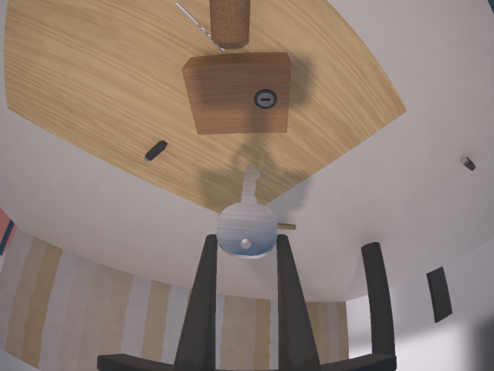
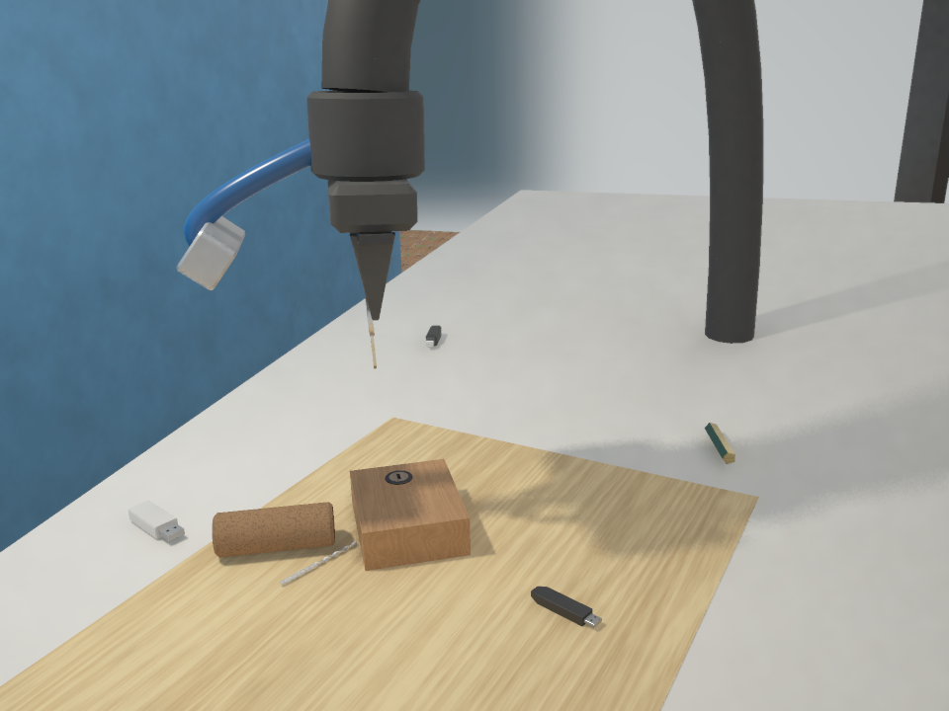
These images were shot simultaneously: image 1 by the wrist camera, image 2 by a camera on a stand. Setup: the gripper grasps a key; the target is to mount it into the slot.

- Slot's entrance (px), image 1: (265, 99)
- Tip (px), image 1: (253, 165)
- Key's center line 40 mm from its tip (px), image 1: (246, 240)
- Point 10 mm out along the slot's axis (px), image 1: (265, 106)
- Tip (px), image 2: (375, 367)
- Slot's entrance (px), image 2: (398, 476)
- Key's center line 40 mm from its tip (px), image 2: (369, 309)
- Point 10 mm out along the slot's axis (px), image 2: (397, 463)
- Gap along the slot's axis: 84.1 mm
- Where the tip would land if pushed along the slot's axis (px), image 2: (383, 484)
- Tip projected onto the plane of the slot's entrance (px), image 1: (255, 87)
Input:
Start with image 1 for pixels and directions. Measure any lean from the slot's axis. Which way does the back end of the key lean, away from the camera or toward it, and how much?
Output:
Toward the camera, 2 degrees.
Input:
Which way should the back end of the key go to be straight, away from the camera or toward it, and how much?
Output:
Away from the camera, 2 degrees.
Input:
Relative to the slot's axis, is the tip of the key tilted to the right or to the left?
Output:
Right
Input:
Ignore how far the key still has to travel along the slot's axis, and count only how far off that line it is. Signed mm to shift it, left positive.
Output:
-8.1 mm
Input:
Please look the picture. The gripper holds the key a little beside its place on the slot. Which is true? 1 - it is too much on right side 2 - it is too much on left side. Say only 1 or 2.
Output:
2
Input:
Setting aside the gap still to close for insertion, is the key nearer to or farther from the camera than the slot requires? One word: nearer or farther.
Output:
nearer
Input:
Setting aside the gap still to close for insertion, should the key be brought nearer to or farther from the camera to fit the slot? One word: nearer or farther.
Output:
farther
